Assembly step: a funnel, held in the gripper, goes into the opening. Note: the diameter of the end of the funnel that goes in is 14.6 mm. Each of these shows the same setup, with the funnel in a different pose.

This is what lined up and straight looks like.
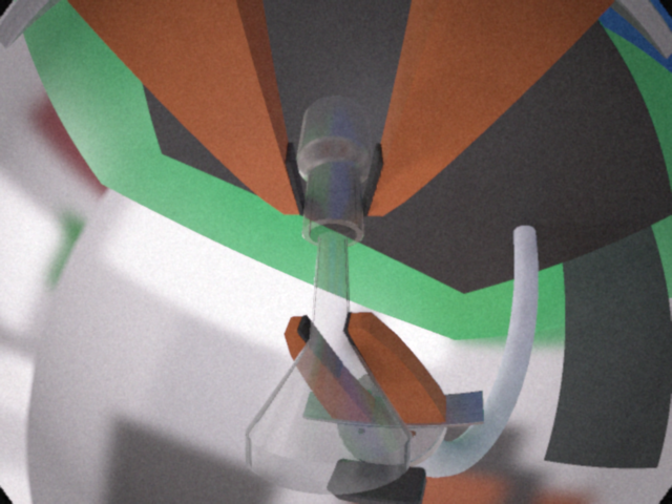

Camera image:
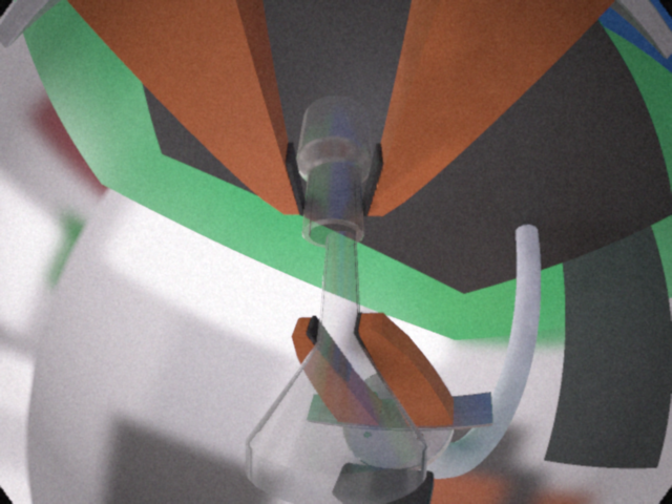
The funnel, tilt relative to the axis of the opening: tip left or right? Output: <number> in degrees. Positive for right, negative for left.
1

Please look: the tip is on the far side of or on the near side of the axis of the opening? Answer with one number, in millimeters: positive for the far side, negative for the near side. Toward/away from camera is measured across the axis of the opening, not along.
-2.8
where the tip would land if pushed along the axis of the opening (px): x=341, y=232
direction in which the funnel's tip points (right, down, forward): [0.03, -0.88, 0.47]

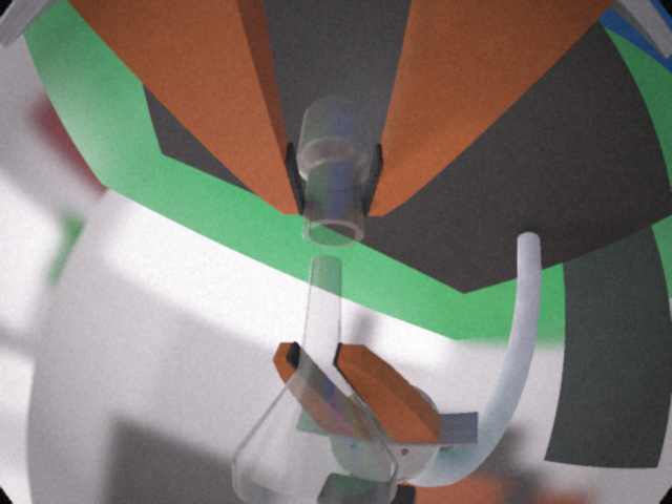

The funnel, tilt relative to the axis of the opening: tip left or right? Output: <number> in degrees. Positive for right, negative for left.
2

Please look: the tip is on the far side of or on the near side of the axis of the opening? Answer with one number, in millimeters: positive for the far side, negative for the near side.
-1.4
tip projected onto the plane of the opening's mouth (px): x=327, y=234
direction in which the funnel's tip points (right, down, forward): [0.05, -0.91, 0.41]

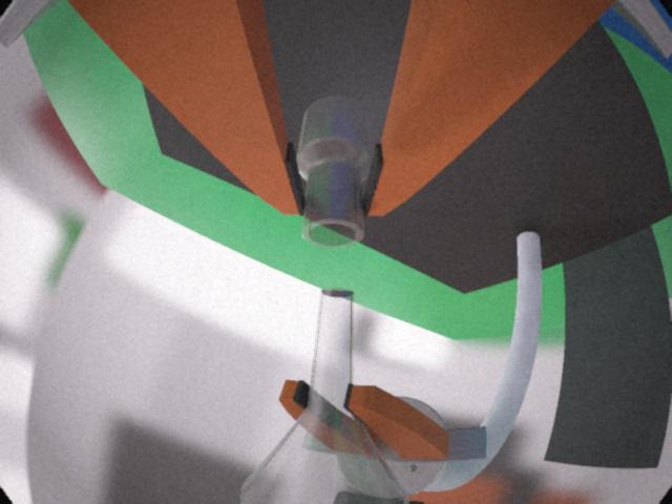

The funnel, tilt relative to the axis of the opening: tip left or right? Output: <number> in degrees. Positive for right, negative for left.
2

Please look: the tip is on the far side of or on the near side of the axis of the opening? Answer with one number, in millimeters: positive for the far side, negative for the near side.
-5.6
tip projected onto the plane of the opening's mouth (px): x=338, y=229
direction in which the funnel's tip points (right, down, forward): [0.06, -0.92, 0.39]

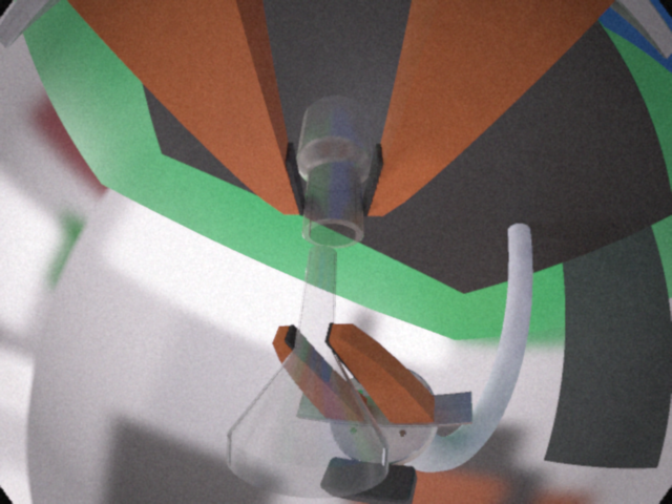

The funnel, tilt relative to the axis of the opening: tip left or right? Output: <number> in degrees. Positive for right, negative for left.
2

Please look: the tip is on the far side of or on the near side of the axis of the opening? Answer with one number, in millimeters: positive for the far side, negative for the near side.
5.6
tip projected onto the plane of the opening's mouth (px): x=323, y=241
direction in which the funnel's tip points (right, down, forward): [0.06, -0.89, 0.45]

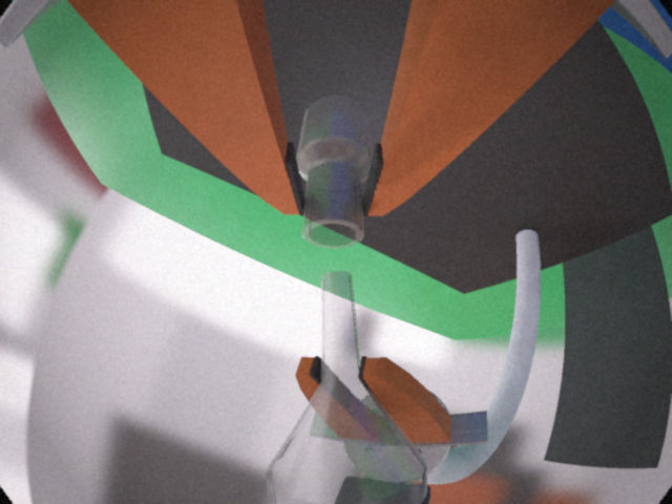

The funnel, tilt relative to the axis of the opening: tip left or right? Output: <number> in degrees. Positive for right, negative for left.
-4

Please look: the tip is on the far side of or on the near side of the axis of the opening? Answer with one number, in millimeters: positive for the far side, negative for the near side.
3.1
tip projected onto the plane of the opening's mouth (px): x=337, y=239
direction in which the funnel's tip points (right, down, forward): [-0.05, -0.90, 0.43]

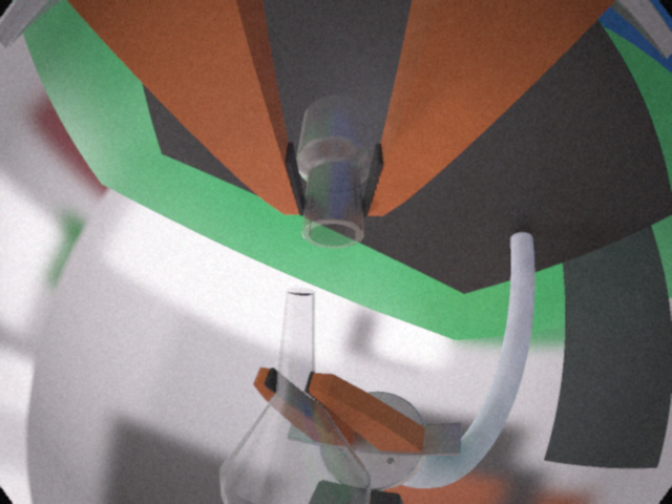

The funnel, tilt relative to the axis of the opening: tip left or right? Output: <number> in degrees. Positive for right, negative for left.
0

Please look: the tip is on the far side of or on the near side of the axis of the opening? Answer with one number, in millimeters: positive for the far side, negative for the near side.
6.9
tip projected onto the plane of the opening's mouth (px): x=304, y=241
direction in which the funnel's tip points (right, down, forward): [0.02, -0.91, 0.41]

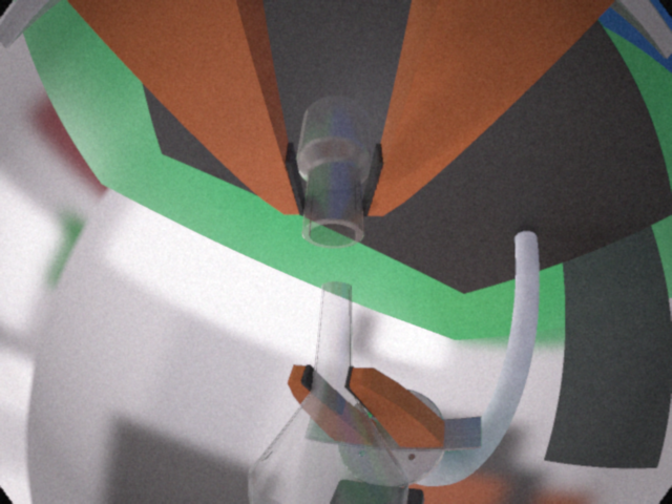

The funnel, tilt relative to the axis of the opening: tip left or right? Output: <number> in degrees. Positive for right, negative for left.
1

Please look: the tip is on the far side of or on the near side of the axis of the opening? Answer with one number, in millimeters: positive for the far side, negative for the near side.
4.9
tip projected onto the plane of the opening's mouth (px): x=337, y=241
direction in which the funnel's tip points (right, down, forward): [0.04, -0.89, 0.45]
